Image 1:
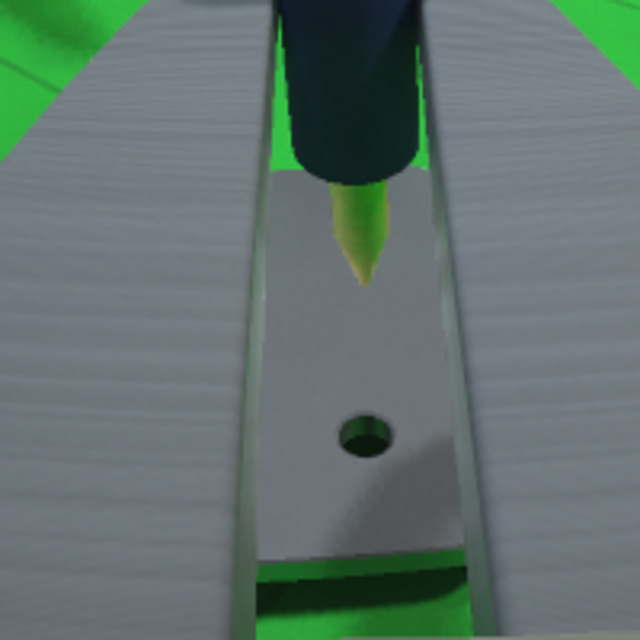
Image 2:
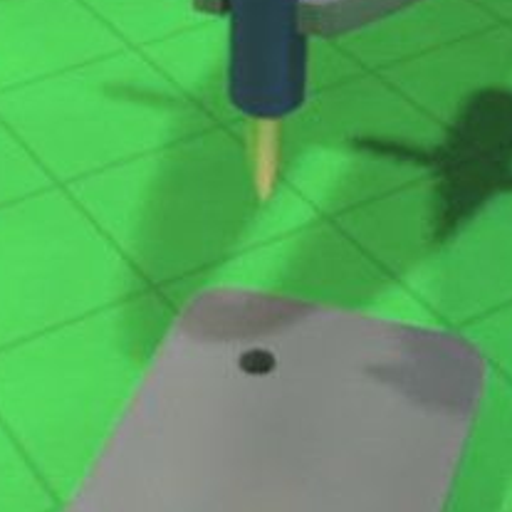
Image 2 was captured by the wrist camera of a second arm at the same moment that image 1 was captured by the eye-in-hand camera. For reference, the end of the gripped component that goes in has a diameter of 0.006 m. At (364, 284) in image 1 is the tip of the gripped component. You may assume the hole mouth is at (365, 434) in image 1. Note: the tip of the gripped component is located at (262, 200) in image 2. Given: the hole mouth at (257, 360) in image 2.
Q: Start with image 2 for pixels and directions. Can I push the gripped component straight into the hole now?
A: No. Move the gripped component 1 mm left and 3 mm closer to the camera. Then slide it straight in.
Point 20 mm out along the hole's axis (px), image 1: (363, 340)
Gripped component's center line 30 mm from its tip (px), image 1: (351, 78)
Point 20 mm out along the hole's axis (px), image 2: (256, 276)
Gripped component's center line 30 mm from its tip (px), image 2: (268, 52)
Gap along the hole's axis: 34 mm
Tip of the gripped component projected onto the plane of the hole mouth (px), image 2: (264, 347)
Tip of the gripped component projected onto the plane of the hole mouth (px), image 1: (368, 456)
